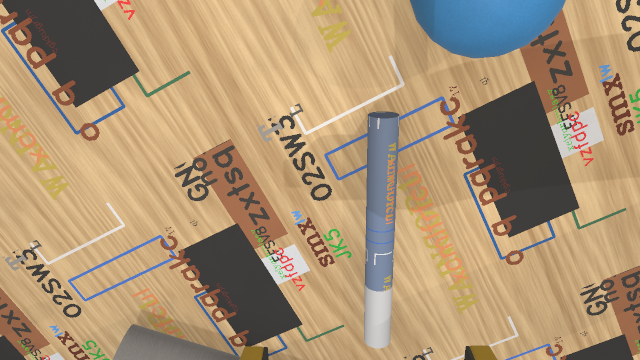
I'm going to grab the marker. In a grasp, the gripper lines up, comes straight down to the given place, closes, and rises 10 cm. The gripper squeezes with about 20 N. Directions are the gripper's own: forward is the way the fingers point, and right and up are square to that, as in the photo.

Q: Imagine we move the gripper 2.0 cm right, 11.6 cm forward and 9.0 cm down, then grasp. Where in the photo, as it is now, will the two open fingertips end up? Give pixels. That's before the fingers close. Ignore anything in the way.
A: (332, 339) and (431, 339)

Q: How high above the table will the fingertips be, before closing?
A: 0.7 cm

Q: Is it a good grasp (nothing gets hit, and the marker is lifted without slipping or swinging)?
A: Yes.

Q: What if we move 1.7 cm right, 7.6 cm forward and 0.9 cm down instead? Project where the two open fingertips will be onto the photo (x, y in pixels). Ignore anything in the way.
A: (324, 257) and (454, 256)
